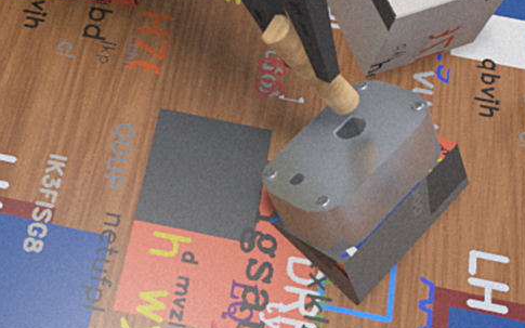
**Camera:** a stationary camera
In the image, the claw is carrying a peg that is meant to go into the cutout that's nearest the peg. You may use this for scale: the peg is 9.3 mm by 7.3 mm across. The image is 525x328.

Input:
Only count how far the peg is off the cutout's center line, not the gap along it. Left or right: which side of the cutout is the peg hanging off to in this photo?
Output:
right
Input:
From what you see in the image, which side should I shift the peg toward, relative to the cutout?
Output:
The left
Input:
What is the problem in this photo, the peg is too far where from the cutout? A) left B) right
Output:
B
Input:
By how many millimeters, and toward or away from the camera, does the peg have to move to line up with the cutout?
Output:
1.5 mm toward the camera.
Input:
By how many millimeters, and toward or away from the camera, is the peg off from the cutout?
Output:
1.5 mm away from the camera.
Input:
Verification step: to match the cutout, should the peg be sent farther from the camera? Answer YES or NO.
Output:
NO
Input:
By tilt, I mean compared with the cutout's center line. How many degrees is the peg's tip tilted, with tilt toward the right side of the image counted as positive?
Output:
13.9°
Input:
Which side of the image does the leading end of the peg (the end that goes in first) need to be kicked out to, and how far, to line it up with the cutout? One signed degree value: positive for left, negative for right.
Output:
13.9°
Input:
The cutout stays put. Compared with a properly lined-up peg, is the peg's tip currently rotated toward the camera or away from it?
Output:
The tip is rotated 15.5° away from the camera.
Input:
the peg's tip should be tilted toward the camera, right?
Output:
yes
